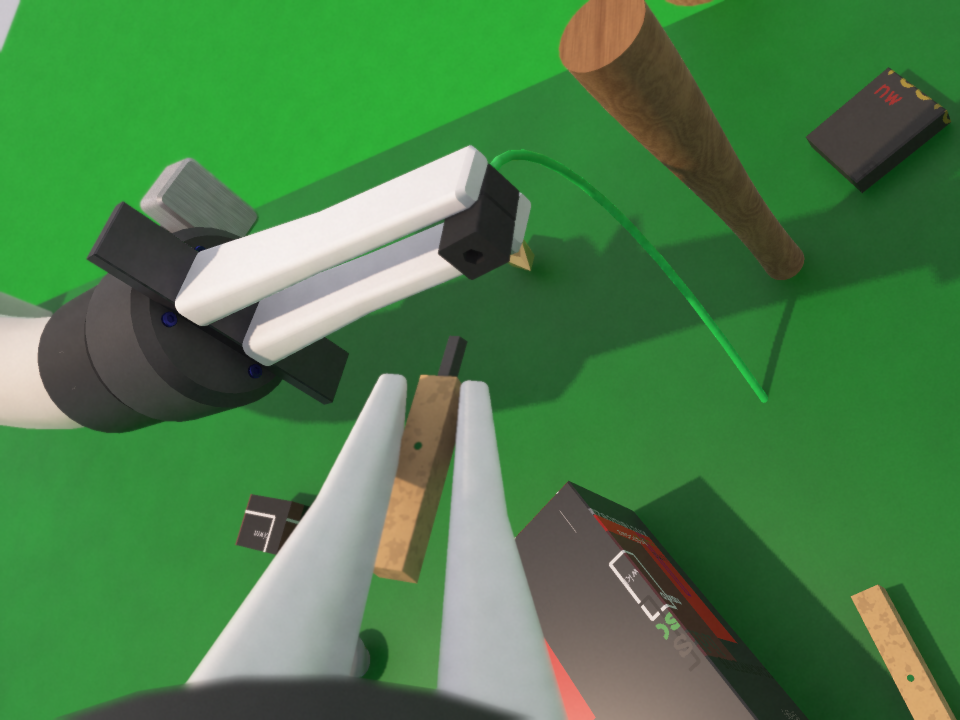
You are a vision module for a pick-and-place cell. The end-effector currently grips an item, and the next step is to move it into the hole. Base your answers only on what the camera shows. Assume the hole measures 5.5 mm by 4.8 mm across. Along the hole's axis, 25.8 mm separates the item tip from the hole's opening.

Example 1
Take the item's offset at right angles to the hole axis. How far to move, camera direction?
2 mm away from the camera.

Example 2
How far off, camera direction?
2 mm too close to the camera.

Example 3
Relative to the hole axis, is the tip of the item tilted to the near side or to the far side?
Near side

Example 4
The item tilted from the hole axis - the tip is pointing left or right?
Right

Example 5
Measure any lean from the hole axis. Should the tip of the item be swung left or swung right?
It should be swung left.

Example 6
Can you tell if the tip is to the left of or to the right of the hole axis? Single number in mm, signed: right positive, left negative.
0

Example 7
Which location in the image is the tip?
(457, 340)

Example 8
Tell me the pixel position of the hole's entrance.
(473, 256)

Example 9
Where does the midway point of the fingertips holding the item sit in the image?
(431, 414)

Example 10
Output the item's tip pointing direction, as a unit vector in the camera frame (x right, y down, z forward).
[0.23, -0.86, 0.46]

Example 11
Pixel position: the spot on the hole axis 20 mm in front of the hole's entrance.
(461, 324)

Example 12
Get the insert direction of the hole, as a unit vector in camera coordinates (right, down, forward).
[0.13, -0.82, 0.57]

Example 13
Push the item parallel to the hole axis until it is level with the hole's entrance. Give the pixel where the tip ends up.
(473, 252)

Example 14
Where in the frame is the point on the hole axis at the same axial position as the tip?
(457, 345)
